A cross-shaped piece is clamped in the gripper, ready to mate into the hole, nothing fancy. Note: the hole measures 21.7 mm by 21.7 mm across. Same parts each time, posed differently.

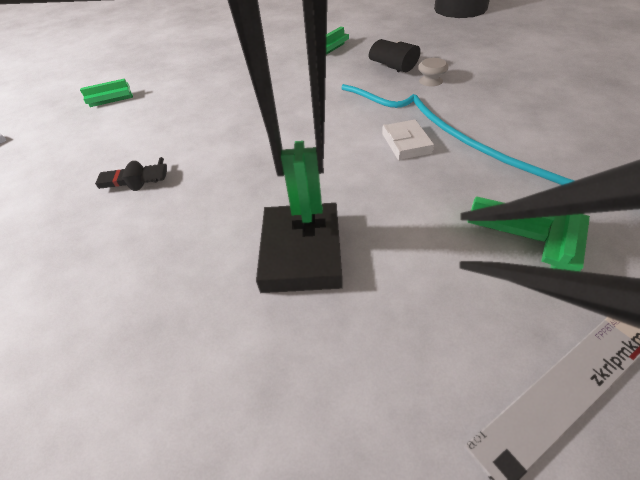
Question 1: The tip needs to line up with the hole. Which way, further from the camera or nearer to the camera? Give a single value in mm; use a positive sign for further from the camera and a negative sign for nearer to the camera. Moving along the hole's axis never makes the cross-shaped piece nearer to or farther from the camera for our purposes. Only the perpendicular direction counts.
0.0
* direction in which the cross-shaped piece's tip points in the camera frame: [0.07, 0.65, 0.75]

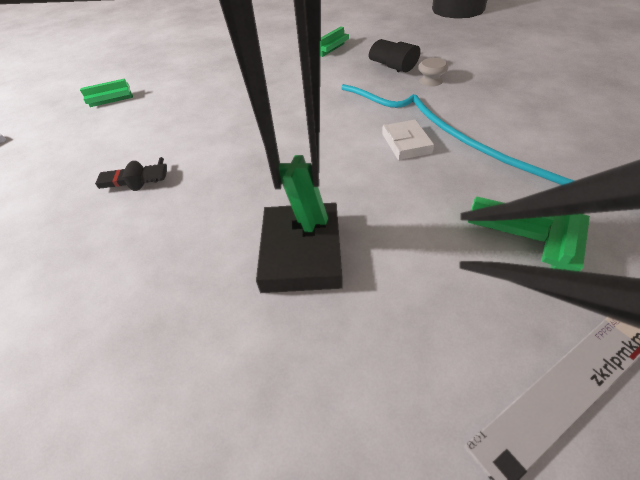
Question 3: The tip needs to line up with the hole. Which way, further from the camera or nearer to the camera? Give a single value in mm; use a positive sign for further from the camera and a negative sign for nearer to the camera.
-0.3
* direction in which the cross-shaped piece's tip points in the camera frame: [0.23, 0.64, 0.74]
